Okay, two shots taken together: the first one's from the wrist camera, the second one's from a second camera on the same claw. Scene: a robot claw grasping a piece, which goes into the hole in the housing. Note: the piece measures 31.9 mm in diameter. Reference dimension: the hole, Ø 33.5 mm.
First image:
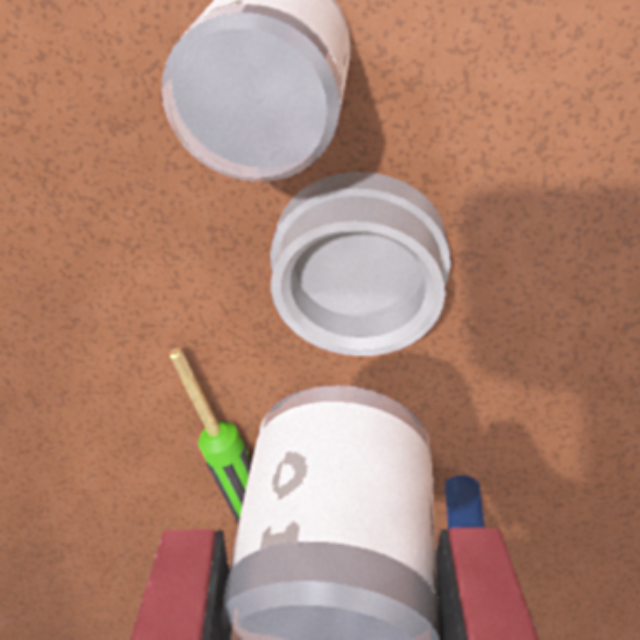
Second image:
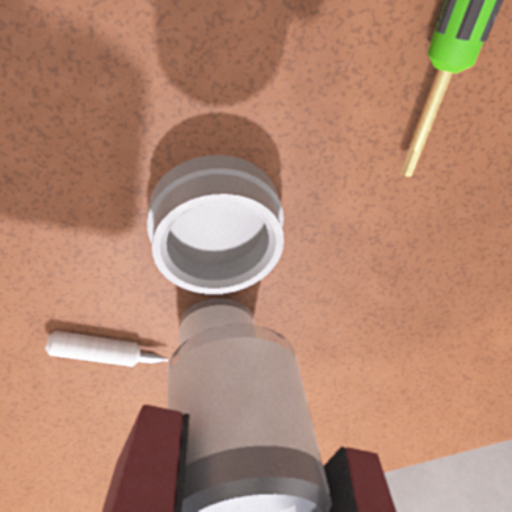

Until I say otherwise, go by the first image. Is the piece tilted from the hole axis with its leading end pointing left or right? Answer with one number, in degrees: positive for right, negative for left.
0

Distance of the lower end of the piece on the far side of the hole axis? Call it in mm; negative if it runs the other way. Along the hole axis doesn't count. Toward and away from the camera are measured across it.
0.0

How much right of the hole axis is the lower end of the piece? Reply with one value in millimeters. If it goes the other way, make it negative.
-0.1

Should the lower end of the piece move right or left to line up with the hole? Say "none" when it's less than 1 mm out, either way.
none
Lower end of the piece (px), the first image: (344, 436)
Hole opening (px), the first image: (356, 293)
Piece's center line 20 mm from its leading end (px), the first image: (336, 538)
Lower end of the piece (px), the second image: (231, 360)
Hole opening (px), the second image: (218, 247)
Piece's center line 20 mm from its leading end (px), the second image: (240, 438)
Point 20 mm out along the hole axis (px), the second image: (223, 294)
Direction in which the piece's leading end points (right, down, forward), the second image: [-0.11, -0.58, 0.81]
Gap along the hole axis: 42.1 mm
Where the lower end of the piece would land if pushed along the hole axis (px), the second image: (219, 248)
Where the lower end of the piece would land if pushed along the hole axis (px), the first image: (356, 293)
